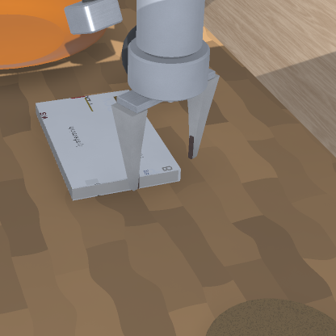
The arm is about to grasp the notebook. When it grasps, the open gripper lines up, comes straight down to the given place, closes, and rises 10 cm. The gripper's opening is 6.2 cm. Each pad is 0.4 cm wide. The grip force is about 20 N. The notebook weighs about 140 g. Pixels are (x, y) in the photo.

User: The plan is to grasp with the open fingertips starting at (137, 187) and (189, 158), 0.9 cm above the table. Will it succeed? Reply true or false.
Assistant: false
